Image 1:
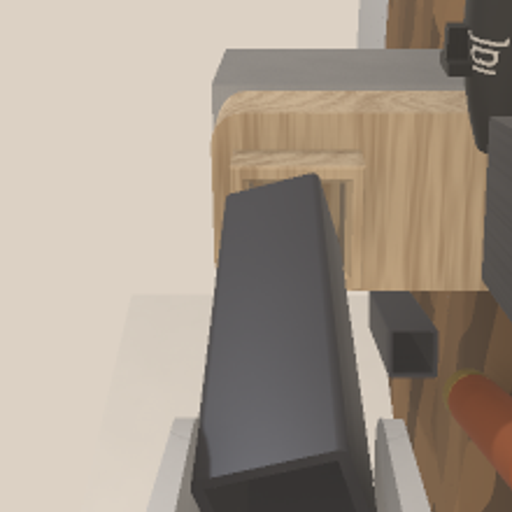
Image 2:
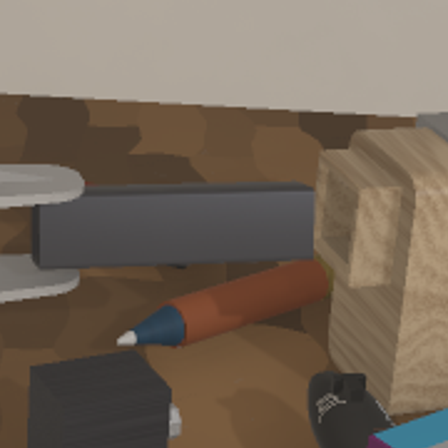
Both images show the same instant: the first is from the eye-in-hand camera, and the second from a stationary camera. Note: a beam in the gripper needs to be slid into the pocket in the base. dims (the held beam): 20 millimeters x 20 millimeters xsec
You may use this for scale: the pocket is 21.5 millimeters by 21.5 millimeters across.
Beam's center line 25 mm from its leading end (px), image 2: (216, 222)
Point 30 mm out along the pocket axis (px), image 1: (299, 293)
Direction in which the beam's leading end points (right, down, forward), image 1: [0.00, -0.43, 0.90]
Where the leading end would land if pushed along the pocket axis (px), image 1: (284, 203)
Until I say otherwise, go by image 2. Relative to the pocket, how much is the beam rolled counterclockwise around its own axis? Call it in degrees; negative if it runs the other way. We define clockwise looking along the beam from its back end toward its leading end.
16
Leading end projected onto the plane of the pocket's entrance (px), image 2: (344, 217)
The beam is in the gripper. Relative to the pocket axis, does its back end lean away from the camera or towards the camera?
Away
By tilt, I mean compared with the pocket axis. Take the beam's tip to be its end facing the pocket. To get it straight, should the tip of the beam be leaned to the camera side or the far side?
Lean it 7° to the far side.
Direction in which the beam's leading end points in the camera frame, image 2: [0.96, -0.03, 0.29]
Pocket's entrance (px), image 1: (297, 230)
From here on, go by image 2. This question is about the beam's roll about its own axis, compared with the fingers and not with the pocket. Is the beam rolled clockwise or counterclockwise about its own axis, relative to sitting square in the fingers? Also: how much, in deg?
16 degrees counterclockwise
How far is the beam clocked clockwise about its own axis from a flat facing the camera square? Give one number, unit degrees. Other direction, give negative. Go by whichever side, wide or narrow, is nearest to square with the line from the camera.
8
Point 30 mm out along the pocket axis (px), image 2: (235, 224)
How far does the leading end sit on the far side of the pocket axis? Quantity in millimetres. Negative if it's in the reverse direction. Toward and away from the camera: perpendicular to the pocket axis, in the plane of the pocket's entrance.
-7.3
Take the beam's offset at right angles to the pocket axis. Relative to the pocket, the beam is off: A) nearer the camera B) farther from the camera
A
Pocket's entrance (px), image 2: (334, 218)
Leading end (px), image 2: (304, 219)
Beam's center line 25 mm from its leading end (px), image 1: (285, 293)
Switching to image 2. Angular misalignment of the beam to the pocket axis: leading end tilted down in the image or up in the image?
Down
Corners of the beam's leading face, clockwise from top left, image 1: (223, 195), (317, 171), (342, 252), (251, 274)
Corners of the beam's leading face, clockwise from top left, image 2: (294, 180), (314, 187), (313, 260), (294, 250)
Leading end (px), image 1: (283, 224)
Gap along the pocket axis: 12.2 mm
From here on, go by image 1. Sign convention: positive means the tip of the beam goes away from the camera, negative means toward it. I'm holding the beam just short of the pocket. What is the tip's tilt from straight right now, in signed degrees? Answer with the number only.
-7
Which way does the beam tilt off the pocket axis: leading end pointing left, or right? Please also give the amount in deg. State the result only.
1 degree left
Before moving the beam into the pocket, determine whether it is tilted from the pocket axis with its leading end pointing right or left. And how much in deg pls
1 degree left
